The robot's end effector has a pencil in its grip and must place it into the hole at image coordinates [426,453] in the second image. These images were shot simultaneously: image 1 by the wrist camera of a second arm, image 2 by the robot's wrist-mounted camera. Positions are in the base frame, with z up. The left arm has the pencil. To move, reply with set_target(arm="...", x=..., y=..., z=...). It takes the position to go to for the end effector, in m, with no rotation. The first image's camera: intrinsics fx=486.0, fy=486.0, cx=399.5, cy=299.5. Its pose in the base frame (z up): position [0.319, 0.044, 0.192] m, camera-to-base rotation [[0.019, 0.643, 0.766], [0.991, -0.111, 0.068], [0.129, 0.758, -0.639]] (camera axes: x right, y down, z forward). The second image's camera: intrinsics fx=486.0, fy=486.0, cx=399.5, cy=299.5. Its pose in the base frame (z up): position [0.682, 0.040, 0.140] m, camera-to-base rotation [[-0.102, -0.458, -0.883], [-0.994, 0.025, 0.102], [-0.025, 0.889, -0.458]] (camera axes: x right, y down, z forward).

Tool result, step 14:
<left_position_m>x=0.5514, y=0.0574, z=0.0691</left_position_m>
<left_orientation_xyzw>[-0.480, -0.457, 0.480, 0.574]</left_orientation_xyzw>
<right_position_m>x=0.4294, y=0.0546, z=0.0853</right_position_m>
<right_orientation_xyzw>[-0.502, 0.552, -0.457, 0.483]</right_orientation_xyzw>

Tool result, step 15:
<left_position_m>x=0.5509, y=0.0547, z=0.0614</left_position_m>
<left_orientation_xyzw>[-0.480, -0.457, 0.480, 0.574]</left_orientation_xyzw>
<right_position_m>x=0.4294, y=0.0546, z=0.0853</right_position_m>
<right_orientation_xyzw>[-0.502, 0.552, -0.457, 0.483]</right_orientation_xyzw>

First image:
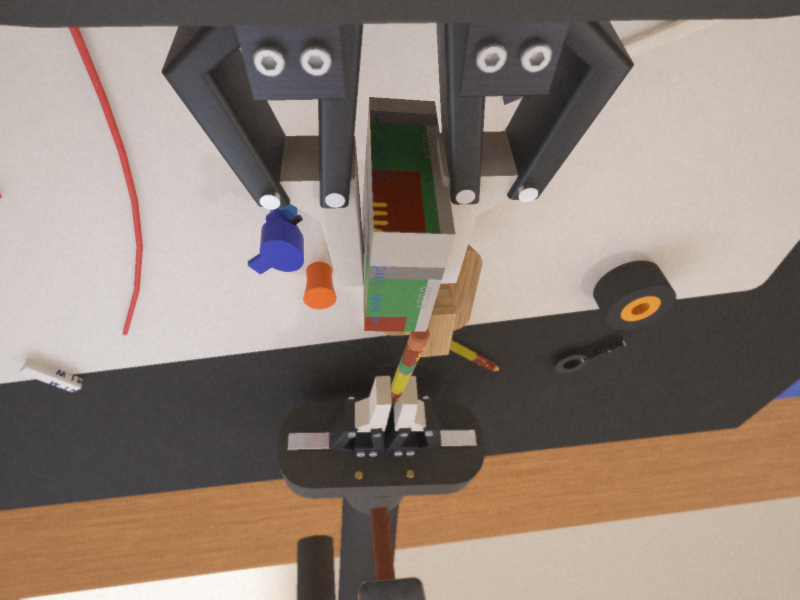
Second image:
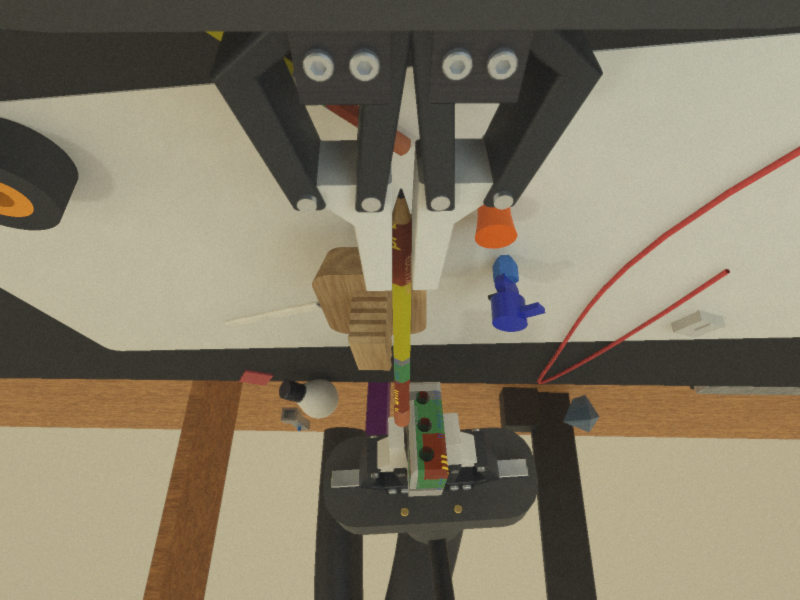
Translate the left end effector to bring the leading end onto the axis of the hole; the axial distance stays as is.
set_target(arm="left", x=0.5502, y=0.0421, z=0.0674)

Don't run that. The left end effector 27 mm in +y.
set_target(arm="left", x=0.5509, y=0.0817, z=0.0614)
